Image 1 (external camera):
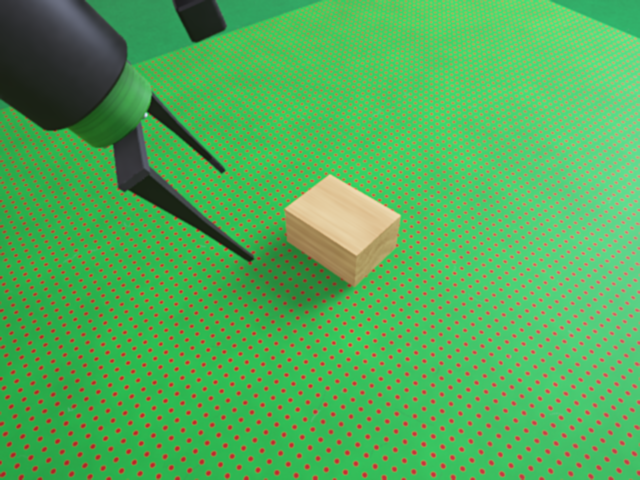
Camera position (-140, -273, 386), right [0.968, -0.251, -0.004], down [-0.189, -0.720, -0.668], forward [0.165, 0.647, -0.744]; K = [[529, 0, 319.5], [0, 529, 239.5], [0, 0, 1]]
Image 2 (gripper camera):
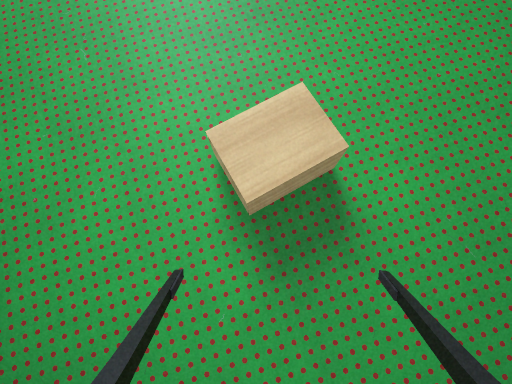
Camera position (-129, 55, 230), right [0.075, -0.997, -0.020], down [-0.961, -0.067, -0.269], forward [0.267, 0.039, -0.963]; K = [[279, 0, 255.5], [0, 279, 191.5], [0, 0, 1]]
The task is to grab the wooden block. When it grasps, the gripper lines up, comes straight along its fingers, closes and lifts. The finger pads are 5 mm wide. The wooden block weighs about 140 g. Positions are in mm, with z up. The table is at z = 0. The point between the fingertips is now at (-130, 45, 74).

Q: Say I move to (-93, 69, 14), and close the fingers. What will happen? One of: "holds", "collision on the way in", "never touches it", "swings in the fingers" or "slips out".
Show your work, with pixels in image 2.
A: Open fingertips: (181, 219) and (313, 220)
Their height above the table: 14 mm
Way in: clear.
Between the pads: nothing. They close 6 mm to the side of it.
Answer: never touches it
